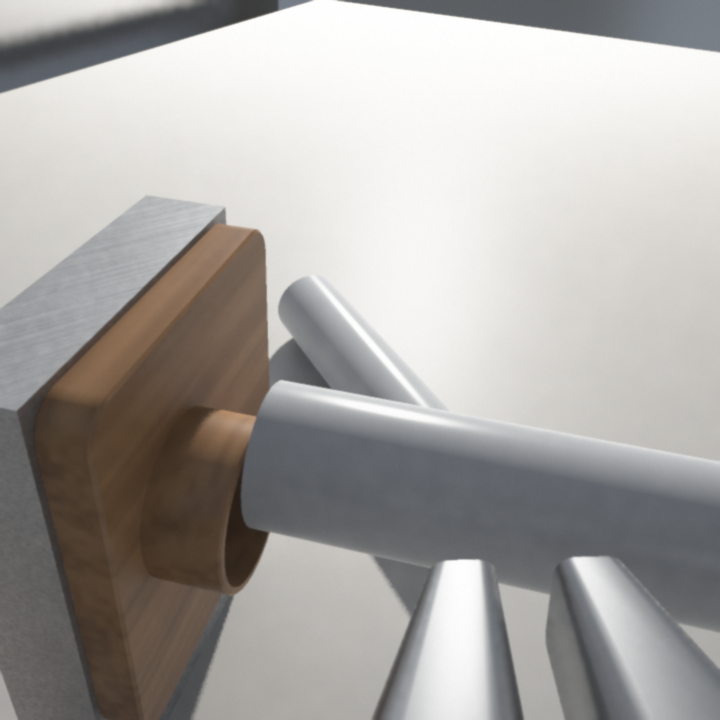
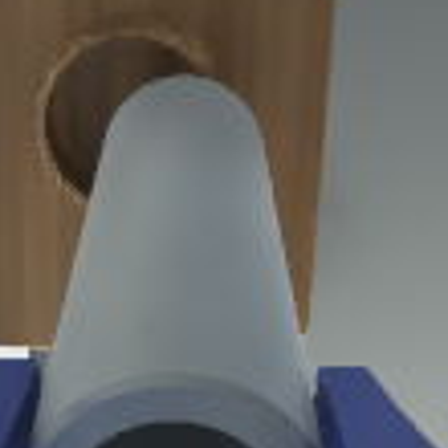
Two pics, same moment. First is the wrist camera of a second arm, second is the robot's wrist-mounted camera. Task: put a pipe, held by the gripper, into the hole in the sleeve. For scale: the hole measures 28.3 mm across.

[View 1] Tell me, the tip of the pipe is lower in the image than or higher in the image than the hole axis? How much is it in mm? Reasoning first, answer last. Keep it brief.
Tip at (268, 453), hole at (255, 506)
Gap along the axis ≈ 1.0 mm
Pushed straight in, it lands at (263, 452)
Its miss has a component of 54.7 px up in the image
Scale that way ≈ 5.73 px/mm
Offset = 54.7 / 5.73 = 9.5 mm
Final answer: higher, 9.5 mm

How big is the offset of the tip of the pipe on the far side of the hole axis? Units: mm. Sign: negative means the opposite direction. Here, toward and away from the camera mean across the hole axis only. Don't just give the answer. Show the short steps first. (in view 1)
View 1: tip at (268, 453), hole at (255, 506)
View 2: tip at (183, 156), hole at (130, 125)
Let g be the gap along the axis, d the offset away from view 1's camera, and s the offset downward in view 1
s ≈ -9.6 mm
In view 1 it looks 0.1 mm out along the axis: 0.96 g + 0.27 d + 0.01 s = 0.1
In view 2 it looks 3.3 mm out along the axis: 0.24 g + 0.8 d - 0.55 s = 3.3
Solving: g = 1.0 mm, d = -2.8 mm
Final answer: -2.8
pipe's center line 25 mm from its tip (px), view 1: (407, 481)
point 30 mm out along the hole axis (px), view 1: (420, 542)
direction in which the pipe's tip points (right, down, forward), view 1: [-0.97, -0.17, 0.18]
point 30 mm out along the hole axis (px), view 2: (120, 177)
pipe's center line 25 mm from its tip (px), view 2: (181, 202)
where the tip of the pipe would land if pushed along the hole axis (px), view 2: (183, 155)

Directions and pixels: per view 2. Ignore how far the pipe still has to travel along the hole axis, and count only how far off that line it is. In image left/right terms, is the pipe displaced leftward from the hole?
No

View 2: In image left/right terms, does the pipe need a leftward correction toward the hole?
Yes
